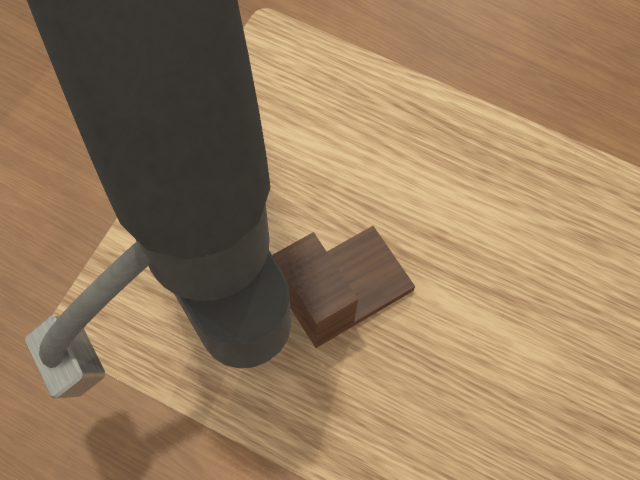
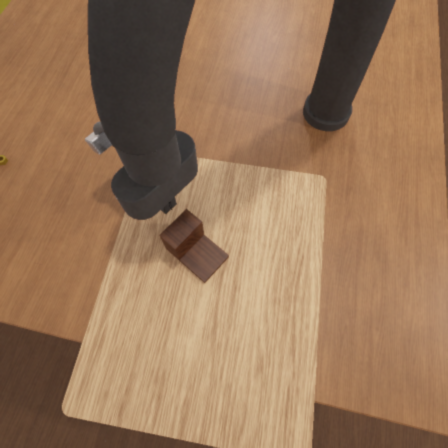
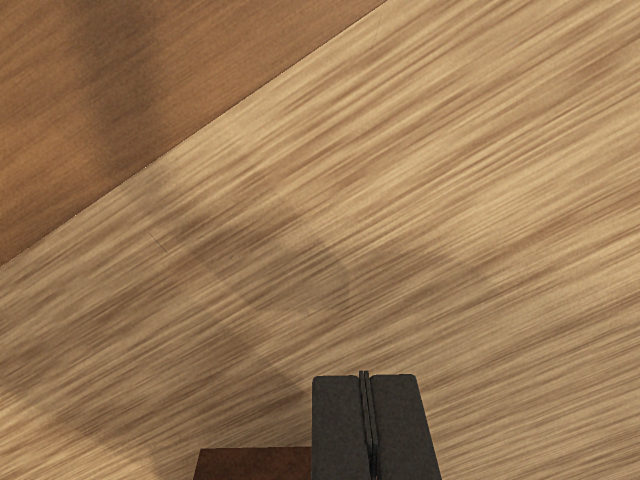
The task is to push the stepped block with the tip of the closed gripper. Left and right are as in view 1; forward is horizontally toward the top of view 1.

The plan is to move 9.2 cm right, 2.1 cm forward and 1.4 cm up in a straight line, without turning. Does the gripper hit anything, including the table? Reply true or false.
true
